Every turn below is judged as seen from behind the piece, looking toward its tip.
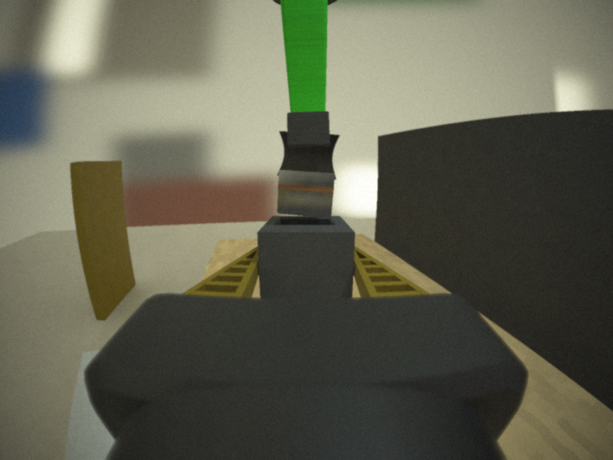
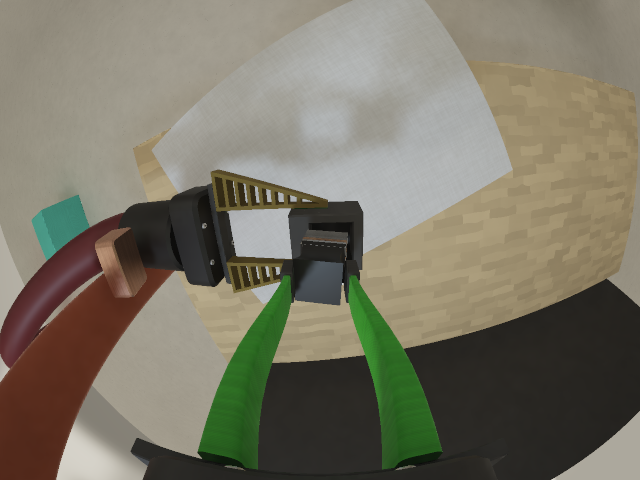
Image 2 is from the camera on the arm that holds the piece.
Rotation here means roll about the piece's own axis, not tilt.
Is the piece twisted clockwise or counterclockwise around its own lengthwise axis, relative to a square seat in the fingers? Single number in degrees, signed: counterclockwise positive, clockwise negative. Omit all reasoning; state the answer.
-1
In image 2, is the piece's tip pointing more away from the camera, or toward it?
Away
